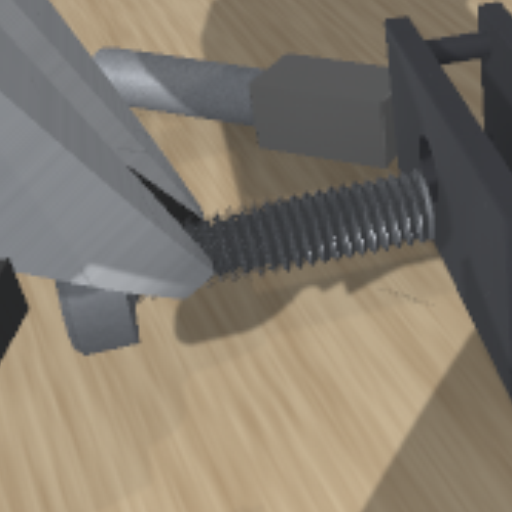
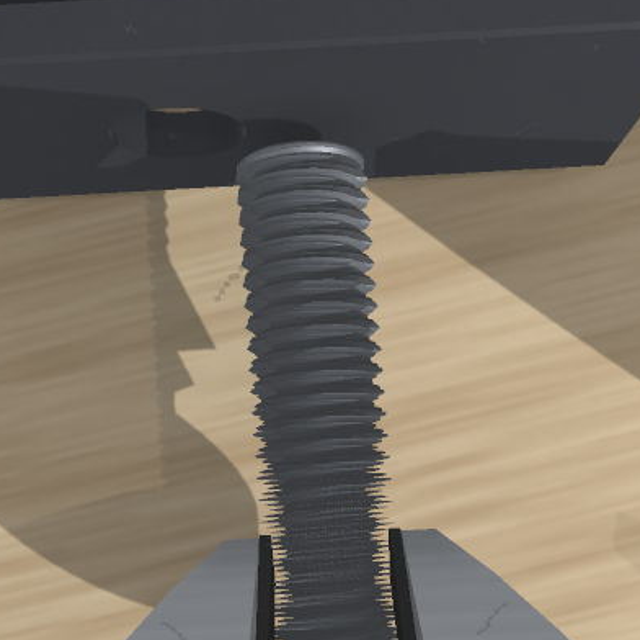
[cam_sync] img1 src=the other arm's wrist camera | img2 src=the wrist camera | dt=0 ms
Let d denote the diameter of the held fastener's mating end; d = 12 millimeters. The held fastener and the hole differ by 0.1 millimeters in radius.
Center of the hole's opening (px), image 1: (428, 169)
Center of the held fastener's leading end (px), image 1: (425, 205)
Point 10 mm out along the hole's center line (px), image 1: (369, 181)
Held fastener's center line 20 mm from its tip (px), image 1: (298, 231)
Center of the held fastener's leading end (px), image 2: (299, 163)
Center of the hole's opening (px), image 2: (178, 134)
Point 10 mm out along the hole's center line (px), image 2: (183, 243)
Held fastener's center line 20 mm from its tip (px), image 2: (316, 384)
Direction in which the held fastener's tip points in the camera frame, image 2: [-0.08, -0.99, 0.09]
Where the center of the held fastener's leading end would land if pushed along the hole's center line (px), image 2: (297, 126)
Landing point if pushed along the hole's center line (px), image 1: (446, 200)

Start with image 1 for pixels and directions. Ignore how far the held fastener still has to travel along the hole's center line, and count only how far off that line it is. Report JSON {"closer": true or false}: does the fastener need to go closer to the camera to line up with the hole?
{"closer": false}

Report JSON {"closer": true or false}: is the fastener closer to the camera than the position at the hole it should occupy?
{"closer": true}

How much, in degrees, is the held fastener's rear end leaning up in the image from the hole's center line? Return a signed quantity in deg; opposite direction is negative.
0

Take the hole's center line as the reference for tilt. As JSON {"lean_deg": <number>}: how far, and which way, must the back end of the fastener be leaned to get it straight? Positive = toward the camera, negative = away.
{"lean_deg": -2}
